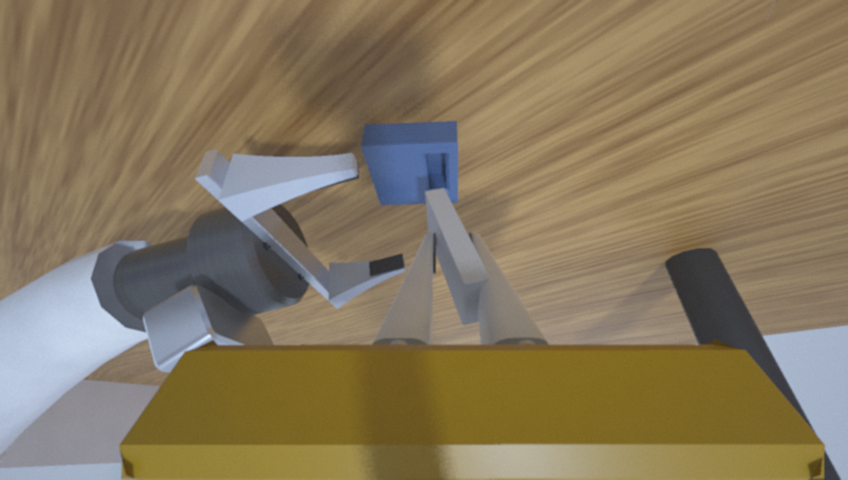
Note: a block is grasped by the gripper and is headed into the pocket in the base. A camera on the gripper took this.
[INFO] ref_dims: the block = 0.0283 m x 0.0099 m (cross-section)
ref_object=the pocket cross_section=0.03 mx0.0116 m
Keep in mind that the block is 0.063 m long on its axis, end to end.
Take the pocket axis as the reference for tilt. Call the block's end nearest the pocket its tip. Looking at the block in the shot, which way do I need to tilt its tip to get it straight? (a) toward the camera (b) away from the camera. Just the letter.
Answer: a
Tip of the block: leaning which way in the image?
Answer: Left
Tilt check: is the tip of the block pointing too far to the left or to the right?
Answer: left
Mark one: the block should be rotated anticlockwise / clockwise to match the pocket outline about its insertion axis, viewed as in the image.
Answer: anticlockwise
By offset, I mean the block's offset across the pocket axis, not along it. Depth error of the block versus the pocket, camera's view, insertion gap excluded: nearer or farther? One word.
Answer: nearer
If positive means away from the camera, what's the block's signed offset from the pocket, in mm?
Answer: -6 mm
